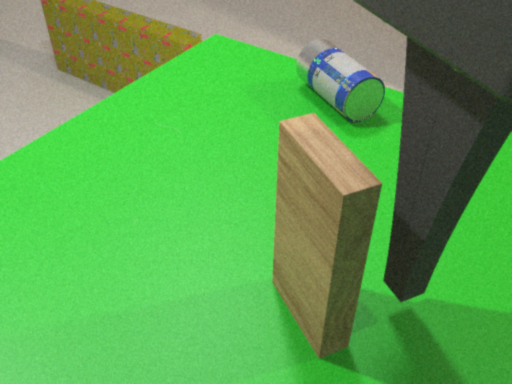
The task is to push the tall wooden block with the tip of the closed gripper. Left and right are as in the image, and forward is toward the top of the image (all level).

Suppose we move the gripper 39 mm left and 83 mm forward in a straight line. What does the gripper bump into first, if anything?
Nothing
